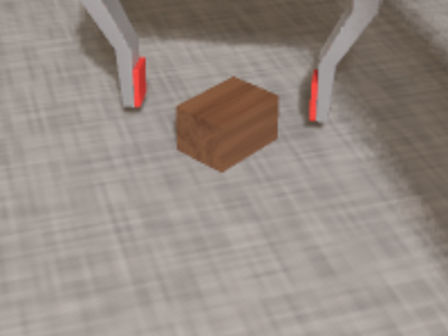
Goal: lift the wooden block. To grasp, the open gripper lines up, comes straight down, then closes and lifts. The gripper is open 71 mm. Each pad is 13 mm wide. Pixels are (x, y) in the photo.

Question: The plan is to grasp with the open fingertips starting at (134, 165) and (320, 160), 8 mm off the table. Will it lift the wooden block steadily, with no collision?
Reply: No.
